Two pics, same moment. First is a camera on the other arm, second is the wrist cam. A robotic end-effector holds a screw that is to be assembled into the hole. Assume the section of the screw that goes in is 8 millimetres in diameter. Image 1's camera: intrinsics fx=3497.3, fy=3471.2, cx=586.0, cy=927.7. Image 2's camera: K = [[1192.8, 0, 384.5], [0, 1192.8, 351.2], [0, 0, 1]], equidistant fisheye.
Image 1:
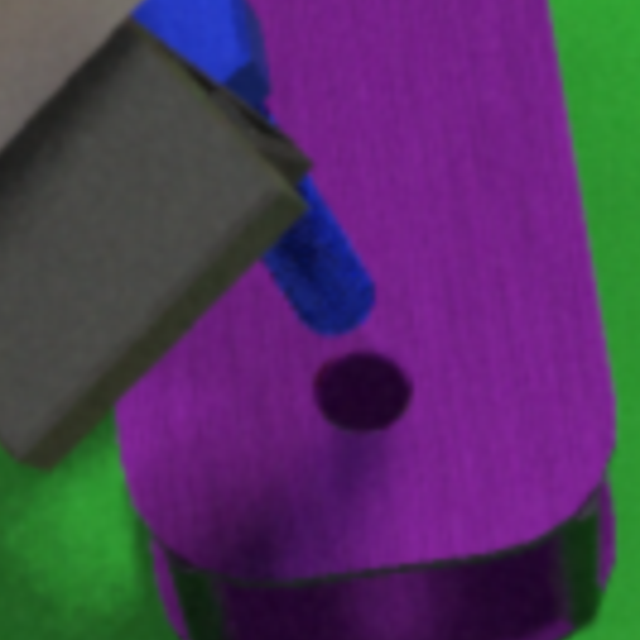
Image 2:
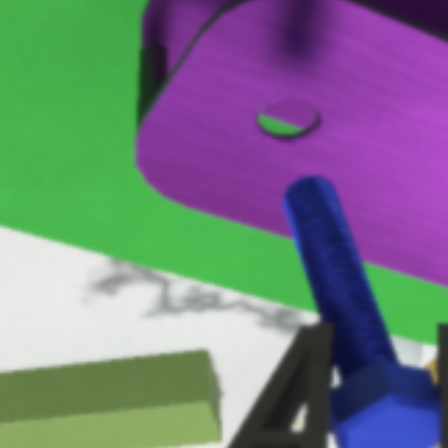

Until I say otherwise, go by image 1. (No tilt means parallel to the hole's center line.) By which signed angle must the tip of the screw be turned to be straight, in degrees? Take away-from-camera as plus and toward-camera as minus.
+3°
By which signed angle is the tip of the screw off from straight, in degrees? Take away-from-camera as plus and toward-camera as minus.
-3°
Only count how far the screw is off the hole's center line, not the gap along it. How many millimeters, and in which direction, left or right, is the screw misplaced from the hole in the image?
1.2 mm, left
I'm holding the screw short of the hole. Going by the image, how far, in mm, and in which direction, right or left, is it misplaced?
1.2 mm, left
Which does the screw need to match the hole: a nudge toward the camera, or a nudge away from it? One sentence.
It needs a nudge toward the camera.
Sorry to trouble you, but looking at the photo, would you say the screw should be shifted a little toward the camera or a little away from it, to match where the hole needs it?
toward
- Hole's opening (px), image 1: (363, 389)
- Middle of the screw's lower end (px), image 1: (337, 302)
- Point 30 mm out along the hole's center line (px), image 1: (340, 234)
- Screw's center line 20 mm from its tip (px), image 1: (269, 194)
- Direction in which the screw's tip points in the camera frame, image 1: [0.24, 0.32, 0.92]
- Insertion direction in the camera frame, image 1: [0.01, 0.32, 0.95]
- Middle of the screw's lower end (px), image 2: (308, 195)
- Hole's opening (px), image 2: (287, 122)
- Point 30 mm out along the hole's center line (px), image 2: (299, 283)
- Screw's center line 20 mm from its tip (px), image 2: (341, 290)
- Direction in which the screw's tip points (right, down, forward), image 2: [-0.26, -0.71, 0.65]
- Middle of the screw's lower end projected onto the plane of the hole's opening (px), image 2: (302, 121)
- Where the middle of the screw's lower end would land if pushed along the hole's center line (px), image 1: (348, 375)
